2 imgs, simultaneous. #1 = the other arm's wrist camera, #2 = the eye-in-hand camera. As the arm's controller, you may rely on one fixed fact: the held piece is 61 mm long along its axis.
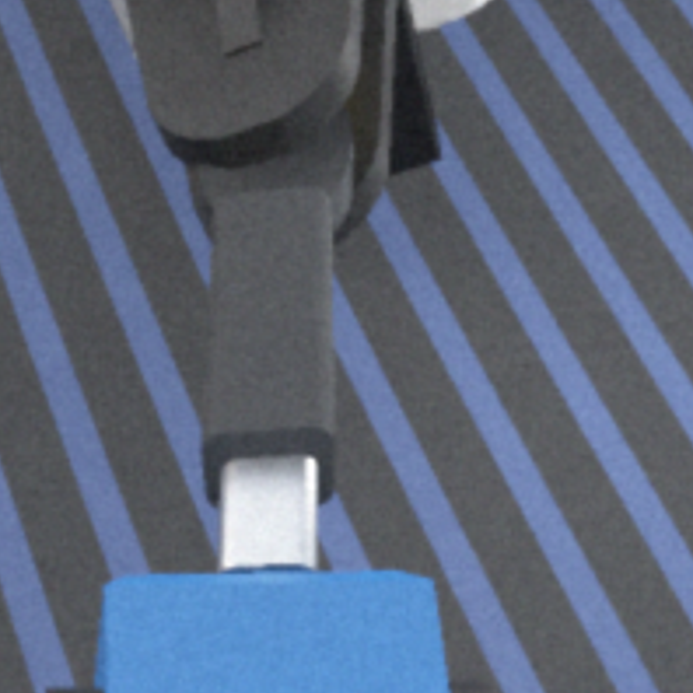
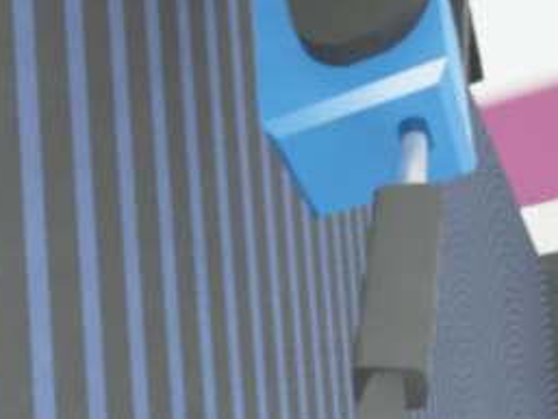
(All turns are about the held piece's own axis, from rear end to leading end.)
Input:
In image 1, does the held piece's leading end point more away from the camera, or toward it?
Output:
Toward

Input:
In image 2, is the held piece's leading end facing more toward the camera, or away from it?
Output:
Away

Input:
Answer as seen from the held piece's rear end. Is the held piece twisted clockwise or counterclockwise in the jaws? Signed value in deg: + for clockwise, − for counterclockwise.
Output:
-13.2
